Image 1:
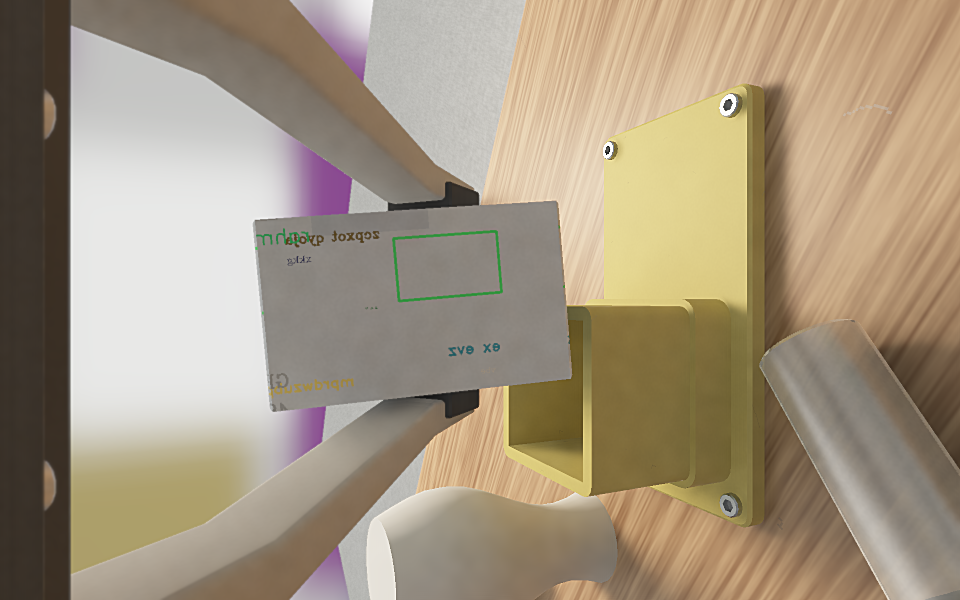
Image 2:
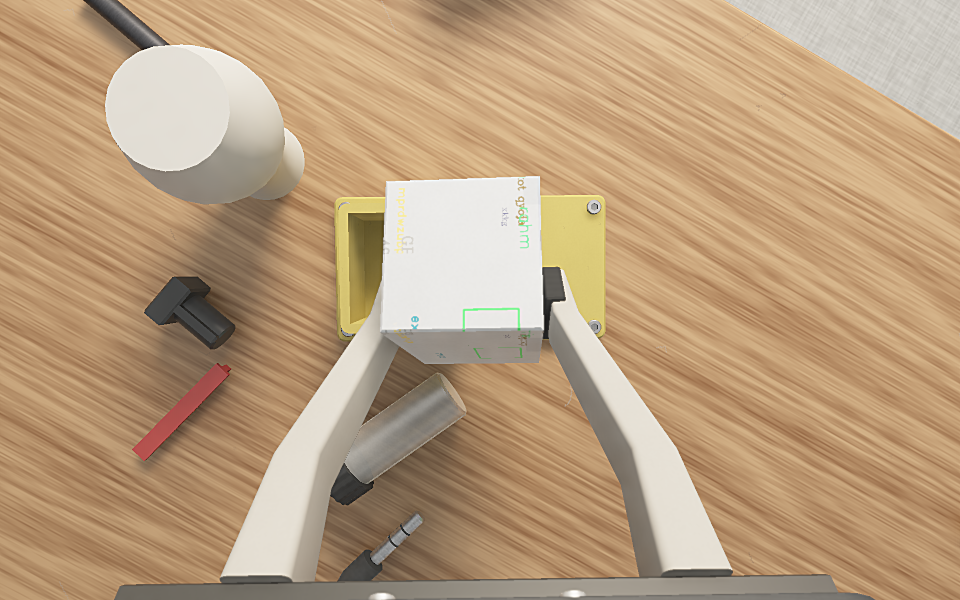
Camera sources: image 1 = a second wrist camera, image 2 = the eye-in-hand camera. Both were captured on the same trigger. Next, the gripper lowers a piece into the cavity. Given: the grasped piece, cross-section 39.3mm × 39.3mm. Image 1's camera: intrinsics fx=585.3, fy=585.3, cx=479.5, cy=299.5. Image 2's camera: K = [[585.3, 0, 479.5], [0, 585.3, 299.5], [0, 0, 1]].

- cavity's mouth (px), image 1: [541, 390]
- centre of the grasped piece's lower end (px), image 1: [542, 290]
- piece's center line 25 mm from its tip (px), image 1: [444, 298]
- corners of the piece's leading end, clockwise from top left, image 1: [519, 223], [558, 203], [572, 375], [530, 356]
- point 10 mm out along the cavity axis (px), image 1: [510, 392]
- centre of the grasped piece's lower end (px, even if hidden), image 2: [481, 308]
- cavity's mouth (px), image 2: [404, 268]
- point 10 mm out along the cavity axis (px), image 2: [401, 268]
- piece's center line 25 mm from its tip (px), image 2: [475, 290]
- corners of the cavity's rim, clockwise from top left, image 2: [347, 213], [459, 212], [460, 322], [350, 324]
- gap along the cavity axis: 8 mm
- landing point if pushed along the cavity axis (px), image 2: [481, 306]
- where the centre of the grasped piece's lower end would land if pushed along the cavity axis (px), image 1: [570, 290]

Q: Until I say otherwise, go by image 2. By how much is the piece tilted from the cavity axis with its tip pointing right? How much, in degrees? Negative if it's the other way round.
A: 5

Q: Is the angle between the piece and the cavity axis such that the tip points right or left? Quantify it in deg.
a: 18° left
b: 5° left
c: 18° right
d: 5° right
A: d

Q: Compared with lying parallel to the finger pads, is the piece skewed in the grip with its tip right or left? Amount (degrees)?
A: 5° right

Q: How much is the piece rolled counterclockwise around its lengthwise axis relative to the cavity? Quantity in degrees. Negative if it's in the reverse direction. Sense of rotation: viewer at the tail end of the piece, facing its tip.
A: 0

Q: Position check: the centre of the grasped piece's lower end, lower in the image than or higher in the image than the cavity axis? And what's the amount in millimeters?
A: 14 mm lower

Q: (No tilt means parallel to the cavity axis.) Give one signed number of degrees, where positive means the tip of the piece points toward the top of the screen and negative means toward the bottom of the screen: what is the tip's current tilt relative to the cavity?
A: -16

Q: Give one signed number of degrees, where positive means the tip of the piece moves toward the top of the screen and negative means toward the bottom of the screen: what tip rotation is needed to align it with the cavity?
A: 16

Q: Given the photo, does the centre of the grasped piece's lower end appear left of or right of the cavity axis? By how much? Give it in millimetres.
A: 28 mm right
